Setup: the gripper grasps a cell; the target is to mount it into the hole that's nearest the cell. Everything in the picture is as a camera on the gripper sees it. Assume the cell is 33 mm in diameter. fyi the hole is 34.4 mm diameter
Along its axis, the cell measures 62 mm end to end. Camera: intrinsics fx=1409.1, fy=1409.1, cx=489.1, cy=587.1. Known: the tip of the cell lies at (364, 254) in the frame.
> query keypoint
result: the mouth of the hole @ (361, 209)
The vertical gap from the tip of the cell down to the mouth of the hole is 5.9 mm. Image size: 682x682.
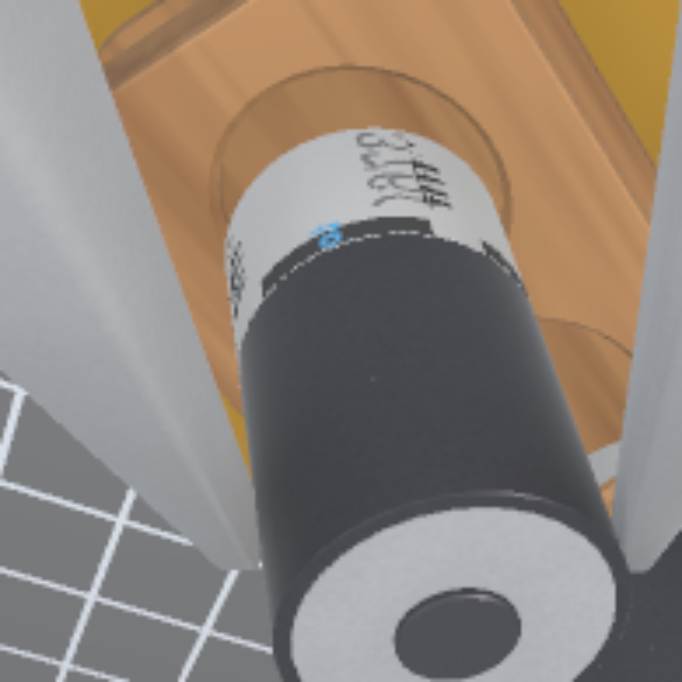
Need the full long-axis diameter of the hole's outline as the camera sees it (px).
287 px

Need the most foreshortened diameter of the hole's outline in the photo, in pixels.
247 px

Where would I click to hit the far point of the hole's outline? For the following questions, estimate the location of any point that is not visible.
(346, 324)

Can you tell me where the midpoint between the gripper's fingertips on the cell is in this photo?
(435, 542)

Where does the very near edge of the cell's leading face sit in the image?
(381, 126)

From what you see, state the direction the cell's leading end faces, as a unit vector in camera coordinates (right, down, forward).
[-0.20, -0.71, 0.67]

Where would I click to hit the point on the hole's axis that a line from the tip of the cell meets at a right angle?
(357, 236)

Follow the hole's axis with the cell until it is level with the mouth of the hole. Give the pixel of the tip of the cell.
(368, 227)

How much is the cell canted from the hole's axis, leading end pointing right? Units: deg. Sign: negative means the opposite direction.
-12

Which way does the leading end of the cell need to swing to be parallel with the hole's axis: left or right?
Right

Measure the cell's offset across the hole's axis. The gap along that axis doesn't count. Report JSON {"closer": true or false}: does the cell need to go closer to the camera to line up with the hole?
{"closer": true}
